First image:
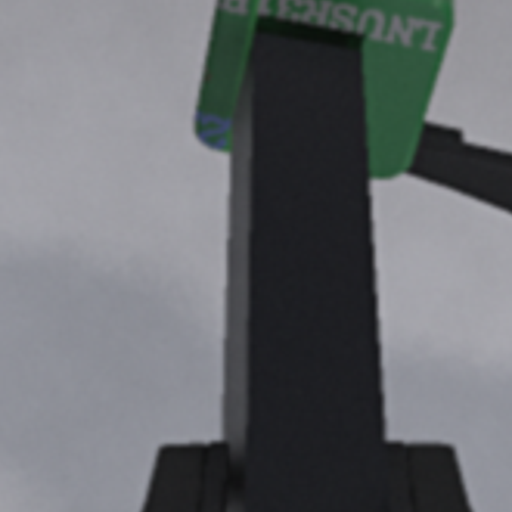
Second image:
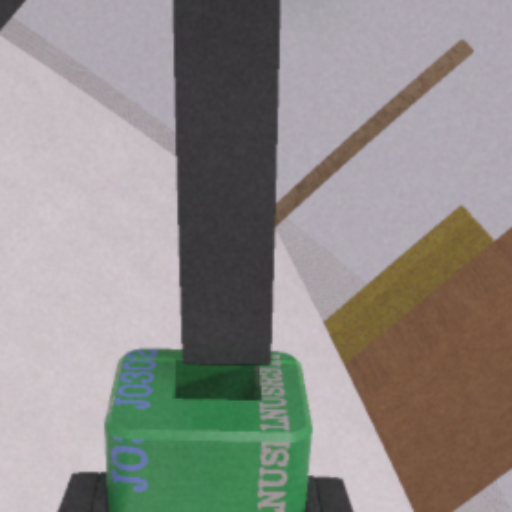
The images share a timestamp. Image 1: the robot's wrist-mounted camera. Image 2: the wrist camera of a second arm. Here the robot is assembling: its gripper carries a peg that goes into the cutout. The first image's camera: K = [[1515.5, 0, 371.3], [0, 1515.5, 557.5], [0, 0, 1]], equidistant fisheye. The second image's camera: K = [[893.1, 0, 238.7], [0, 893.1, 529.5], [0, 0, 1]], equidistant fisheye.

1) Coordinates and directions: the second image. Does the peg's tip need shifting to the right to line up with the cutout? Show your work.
Leading end at (228, 346), cutout at (217, 379)
Gap along the axis ≈ 6.5 mm
Pushed straight in, it lands at (226, 377)
Its miss has a component of 9.6 px to the right
Scale that way ≈ 5.32 px/mm
Offset = 9.6 / 5.32 = 1.8 mm
Answer: No
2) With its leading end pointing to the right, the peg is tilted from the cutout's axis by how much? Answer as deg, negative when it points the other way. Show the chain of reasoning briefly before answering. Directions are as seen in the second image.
Leading end at (228, 346)
50 mm back along its center line: (228, 80)
If it were straight, that would be at (237, 76)
The difference has a component of 9.7 px to the left
At about 6.2 px/mm, that's 9.7 / 6.2 = 1.6 mm
Its tail end leans asin(1.6 / 50) = 2° that way, so its leading end points to the right
Answer: +2
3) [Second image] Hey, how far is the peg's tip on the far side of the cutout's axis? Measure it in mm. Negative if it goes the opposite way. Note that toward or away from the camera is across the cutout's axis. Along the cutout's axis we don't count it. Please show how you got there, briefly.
The second image: leading end at (228, 346), cutout at (217, 379)
The first image: leading end at (295, 80), cutout at (301, 67)
Let g be the gap along the axis, d the offset away from the second image's camera, and s the offset to the right in the second image
s ≈ 1.8 mm
In the second image it looks 6.1 mm out along the axis: 0.89 g + 0.45 d = 6.1
In the first image it looks -0.6 mm across the axis (right is positive): -0.99 d + 0.12 s = -0.6
Solving: g = 6.4 mm, d = 0.8 mm
Answer: +0.8
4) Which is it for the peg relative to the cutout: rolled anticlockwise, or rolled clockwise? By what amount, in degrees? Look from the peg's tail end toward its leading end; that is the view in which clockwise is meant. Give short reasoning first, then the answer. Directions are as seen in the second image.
Across its leading end, its midline runs from (190, 346) to (265, 347)
Matched to the cutout, that would run from (190, 346) to (265, 346)
So it's rolled about 2° clockwise
Answer: Clockwise, 2 degrees
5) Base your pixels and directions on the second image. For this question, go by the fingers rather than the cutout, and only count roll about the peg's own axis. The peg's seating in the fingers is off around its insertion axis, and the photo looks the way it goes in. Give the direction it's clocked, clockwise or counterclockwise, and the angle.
clockwise, 13°
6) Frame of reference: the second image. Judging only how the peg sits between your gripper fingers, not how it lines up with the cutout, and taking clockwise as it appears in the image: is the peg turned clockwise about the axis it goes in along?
Yes
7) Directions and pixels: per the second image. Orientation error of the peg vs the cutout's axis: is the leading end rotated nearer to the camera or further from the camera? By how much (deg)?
Further, 4 degrees
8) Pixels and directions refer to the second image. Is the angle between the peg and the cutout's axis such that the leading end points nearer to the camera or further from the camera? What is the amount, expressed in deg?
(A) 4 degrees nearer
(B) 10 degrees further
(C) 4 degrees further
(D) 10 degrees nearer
C
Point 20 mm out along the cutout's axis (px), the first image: (292, 146)
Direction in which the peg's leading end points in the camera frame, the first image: [-0.04, -0.82, 0.57]
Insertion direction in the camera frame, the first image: [0.02, -0.79, 0.61]
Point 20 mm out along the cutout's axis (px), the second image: (220, 279)
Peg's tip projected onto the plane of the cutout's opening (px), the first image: (298, 56)
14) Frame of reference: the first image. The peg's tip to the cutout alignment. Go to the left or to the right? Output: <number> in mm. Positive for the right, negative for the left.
+0.6
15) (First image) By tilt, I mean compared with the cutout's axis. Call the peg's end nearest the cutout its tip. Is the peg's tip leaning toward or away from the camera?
It's leaning toward the camera.
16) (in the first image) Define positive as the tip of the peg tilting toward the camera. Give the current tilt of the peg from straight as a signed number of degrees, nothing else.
2
